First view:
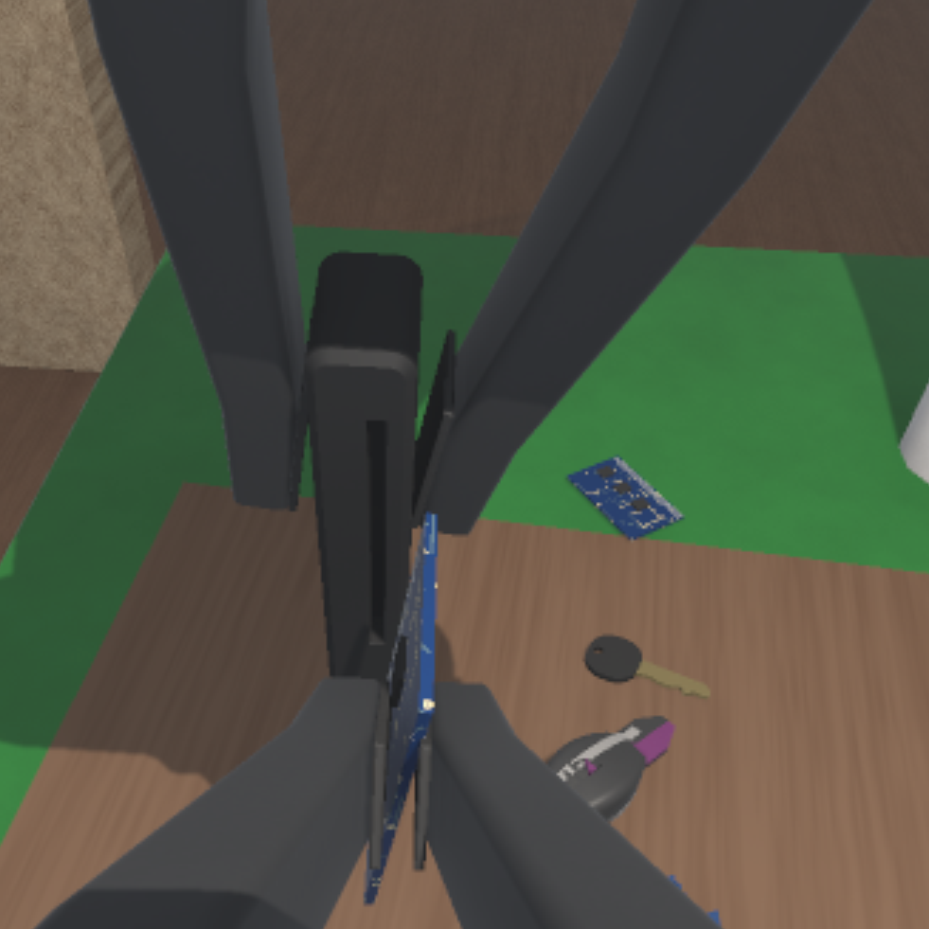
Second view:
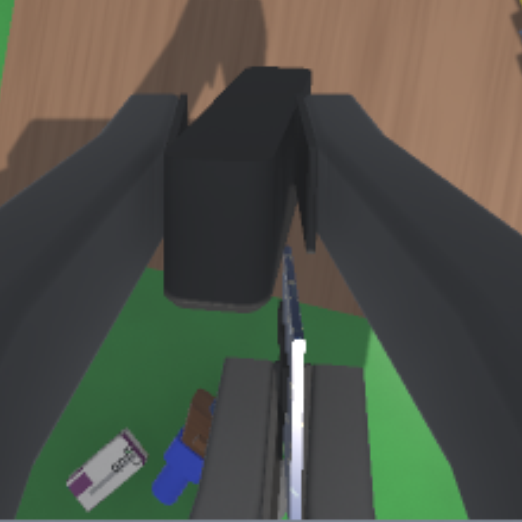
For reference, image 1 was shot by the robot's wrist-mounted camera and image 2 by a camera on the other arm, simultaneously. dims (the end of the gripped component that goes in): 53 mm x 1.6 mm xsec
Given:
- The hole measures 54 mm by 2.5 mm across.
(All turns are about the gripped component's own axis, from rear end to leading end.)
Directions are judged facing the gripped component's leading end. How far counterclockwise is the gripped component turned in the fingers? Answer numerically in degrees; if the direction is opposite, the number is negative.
7

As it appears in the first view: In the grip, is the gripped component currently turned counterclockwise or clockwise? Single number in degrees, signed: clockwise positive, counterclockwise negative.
7

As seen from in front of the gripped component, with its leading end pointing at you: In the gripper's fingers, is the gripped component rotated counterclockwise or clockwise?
counterclockwise

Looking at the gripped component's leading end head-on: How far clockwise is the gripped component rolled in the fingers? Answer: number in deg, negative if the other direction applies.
-7
